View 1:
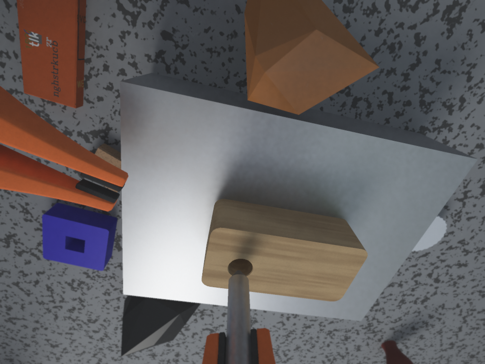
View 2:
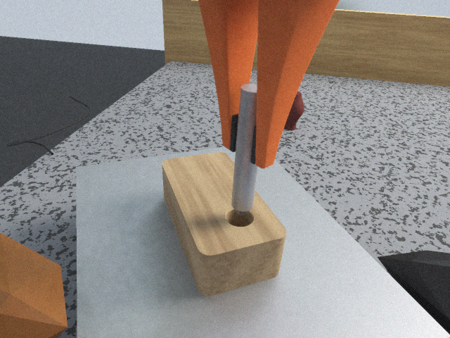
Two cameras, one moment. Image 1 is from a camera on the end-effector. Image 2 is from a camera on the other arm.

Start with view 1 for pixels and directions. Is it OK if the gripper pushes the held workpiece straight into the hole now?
Yes. It's lined up and straight, so push it straight in.
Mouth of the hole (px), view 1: [240, 268]
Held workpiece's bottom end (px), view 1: [238, 271]
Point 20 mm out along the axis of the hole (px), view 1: [241, 304]
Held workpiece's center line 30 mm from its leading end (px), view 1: [238, 333]
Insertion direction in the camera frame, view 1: [-0.03, -0.47, 0.88]
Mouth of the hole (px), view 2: [239, 217]
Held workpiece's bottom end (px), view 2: [241, 214]
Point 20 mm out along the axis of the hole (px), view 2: [242, 180]
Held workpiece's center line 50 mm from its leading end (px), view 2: [252, 109]
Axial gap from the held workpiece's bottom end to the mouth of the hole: 1.9 mm
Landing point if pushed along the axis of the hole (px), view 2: [240, 218]
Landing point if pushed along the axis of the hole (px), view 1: [238, 268]
